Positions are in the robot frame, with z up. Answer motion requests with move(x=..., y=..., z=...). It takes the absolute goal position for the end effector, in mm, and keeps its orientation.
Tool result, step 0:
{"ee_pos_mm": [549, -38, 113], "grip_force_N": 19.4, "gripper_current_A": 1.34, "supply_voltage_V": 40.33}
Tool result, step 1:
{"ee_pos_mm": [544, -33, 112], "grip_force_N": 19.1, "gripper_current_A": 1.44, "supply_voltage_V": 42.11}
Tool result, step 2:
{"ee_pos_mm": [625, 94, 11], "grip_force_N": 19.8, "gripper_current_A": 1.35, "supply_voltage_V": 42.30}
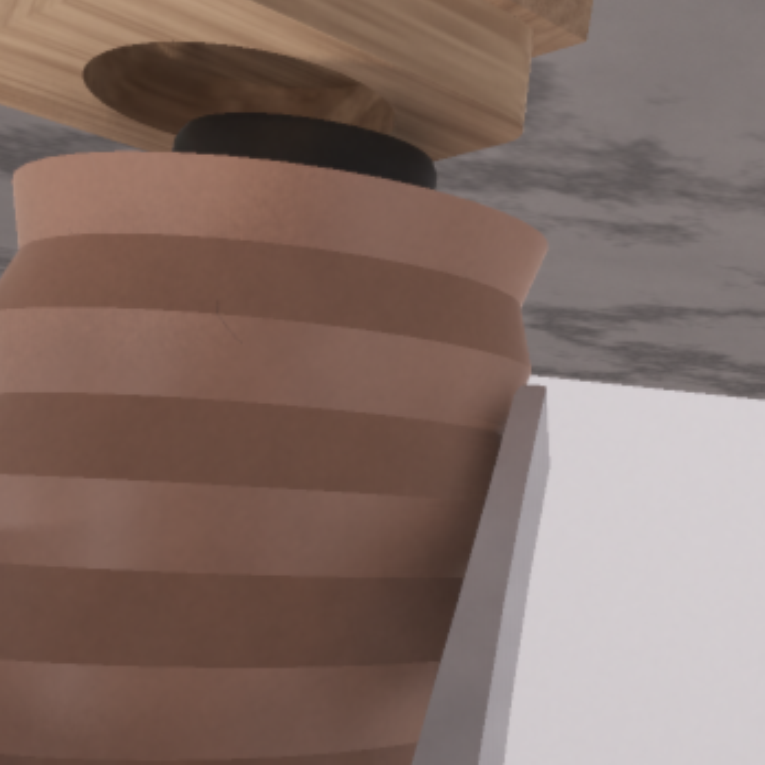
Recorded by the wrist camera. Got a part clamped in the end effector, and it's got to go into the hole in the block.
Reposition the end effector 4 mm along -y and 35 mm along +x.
move(x=660, y=90, z=11)

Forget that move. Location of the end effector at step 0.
[549, -38, 113]
